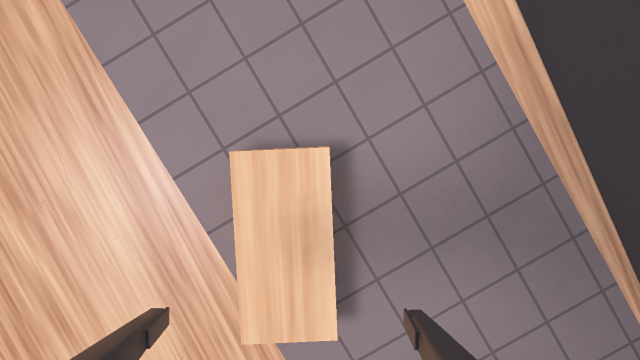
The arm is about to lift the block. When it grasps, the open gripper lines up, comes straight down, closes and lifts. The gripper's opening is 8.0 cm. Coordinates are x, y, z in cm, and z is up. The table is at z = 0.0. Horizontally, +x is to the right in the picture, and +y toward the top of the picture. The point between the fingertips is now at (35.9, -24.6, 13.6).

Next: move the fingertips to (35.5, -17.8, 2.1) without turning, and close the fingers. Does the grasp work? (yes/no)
no

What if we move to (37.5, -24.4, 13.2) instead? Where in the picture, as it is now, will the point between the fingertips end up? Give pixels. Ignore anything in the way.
(335, 305)

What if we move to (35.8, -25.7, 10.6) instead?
(289, 314)
